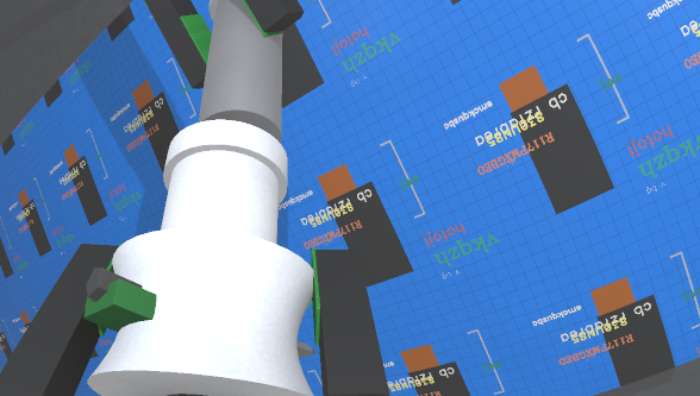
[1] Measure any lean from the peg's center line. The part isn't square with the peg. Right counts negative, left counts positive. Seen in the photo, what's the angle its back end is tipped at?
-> 2°
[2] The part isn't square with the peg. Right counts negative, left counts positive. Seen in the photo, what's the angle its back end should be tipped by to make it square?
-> -2°
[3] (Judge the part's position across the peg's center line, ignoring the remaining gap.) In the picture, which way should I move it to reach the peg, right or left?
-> right
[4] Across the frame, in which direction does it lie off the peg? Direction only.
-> left
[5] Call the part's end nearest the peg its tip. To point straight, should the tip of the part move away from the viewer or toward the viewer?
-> toward
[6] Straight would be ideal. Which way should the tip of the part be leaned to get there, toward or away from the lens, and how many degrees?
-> Toward the lens, 4°
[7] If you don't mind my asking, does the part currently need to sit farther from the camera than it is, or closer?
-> closer
